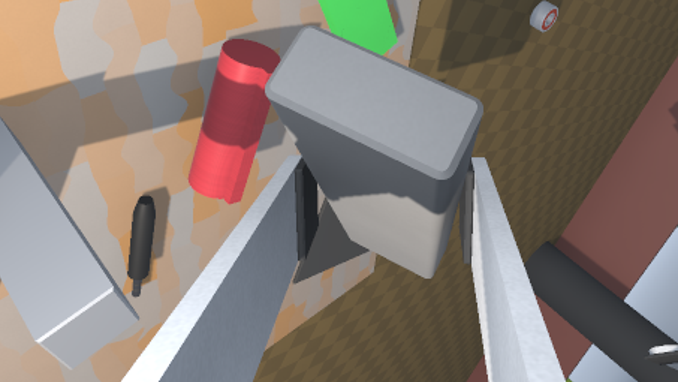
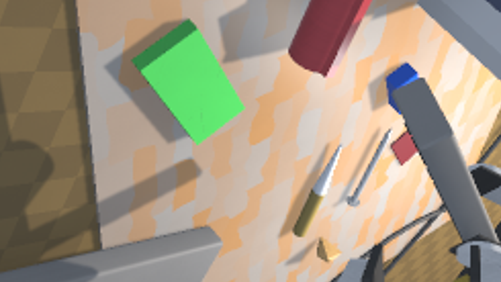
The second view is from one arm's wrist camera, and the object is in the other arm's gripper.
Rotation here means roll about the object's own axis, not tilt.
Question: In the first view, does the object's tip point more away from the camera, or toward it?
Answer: away

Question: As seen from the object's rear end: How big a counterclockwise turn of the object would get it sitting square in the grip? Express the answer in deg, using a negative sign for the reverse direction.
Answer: 25.5

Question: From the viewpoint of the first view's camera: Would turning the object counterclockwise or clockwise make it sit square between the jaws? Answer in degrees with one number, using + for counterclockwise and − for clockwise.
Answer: 25.5

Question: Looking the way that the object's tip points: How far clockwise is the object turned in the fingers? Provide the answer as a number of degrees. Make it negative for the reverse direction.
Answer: 25.5
